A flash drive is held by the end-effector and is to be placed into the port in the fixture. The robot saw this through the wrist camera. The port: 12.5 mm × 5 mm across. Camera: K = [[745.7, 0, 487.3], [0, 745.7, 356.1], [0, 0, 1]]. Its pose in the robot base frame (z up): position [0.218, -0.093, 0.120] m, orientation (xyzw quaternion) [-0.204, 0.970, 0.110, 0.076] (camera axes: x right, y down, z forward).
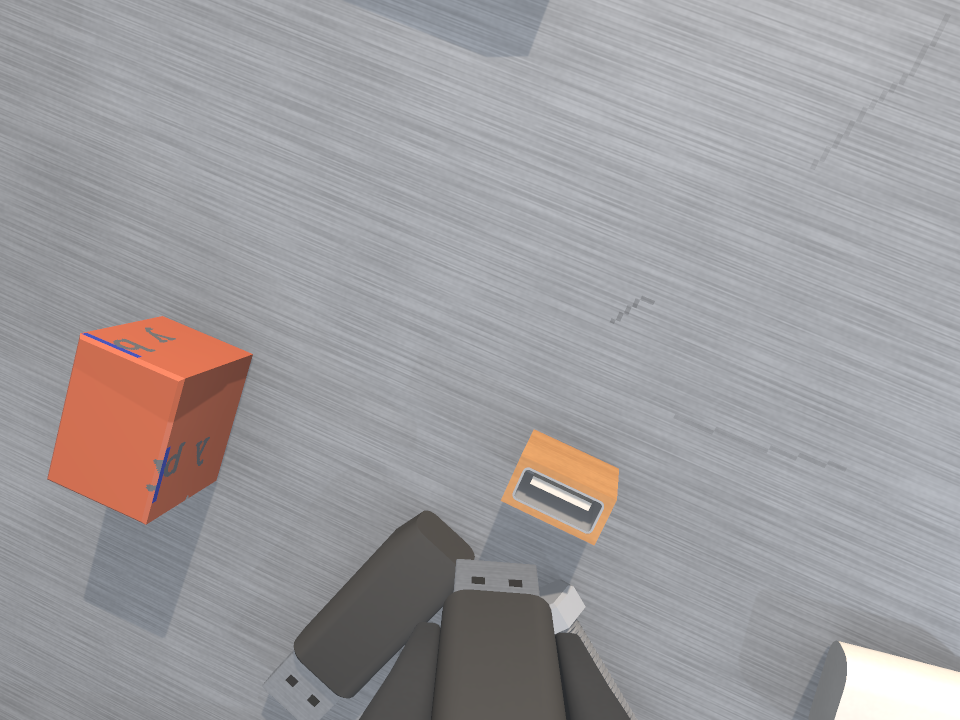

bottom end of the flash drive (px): x=495, y=574
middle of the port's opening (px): x=557, y=500
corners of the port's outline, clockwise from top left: x=526, y=468, x=603, y=504, x=589, y=532, x=513, y=496
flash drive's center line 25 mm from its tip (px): x=496, y=689
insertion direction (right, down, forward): [0.19, -0.18, 0.96]
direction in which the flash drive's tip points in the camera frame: [0.00, -0.26, 0.97]
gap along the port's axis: 4 mm
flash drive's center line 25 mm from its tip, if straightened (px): x=456, y=672
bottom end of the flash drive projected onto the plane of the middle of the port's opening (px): x=499, y=562

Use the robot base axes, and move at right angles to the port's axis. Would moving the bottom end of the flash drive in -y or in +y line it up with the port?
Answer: -y

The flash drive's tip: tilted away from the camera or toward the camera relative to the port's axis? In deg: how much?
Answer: toward, 1°

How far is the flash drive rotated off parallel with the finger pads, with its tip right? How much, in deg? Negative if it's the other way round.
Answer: 0

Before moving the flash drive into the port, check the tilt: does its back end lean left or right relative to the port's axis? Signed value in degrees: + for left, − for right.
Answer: -12

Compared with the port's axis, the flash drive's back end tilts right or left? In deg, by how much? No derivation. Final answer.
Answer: right, 12°

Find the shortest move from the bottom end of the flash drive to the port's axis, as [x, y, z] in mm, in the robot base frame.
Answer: [-3.9, -13.4, 0.0]

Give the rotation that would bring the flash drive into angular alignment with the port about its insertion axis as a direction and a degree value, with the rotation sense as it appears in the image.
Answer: clockwise 17 deg

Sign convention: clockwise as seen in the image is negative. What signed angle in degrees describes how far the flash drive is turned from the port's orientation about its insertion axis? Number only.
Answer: 17

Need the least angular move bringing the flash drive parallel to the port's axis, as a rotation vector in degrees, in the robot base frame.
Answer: [0, 12, 0]

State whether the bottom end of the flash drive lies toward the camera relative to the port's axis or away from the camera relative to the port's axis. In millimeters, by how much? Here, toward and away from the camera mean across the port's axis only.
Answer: away, 13 mm

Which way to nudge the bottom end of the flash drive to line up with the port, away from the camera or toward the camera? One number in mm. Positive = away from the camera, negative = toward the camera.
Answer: -13
